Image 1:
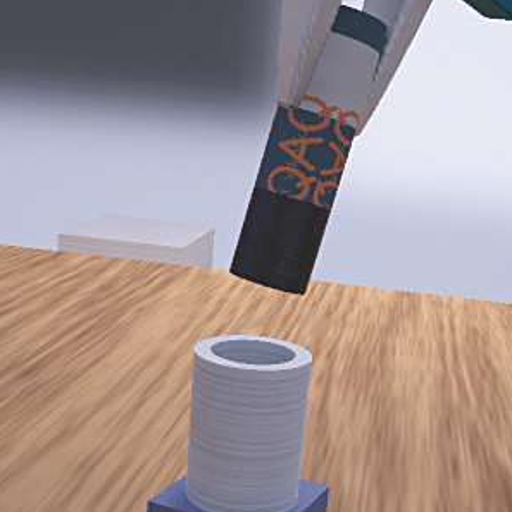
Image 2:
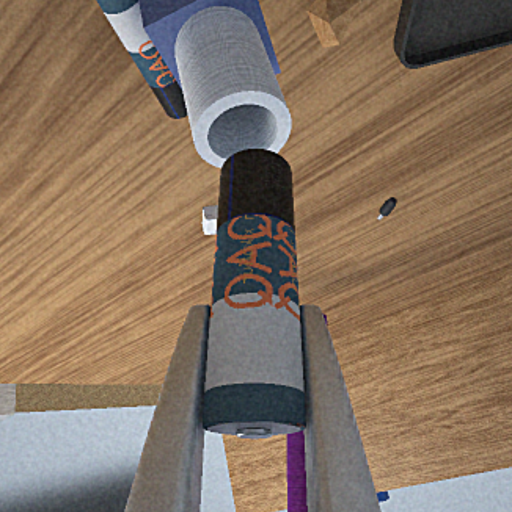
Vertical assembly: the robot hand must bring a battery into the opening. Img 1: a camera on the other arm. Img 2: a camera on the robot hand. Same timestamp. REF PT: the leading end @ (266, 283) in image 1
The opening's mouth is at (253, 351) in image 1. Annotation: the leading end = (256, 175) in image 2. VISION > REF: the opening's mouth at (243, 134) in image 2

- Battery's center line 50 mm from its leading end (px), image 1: (323, 95)
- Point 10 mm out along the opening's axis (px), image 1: (256, 316)
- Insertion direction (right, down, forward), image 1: [-0.09, 0.94, 0.32]
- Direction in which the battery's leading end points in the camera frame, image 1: [-0.29, 0.94, 0.18]
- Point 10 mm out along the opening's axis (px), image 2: (250, 157)
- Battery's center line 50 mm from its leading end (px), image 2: (254, 336)
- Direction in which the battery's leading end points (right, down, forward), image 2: [0.00, -0.87, 0.50]
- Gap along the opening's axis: 19 mm
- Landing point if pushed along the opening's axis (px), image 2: (242, 128)
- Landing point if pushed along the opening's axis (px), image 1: (261, 354)
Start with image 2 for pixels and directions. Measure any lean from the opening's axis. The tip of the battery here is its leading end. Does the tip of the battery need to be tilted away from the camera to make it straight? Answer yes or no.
no
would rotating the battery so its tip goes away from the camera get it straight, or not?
no
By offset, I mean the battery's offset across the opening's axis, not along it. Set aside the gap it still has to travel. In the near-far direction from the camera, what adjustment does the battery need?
Move it farther from the camera.
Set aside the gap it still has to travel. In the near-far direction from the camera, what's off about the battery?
It's too near the camera.
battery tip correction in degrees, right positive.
-13
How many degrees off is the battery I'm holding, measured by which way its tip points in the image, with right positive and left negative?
13°
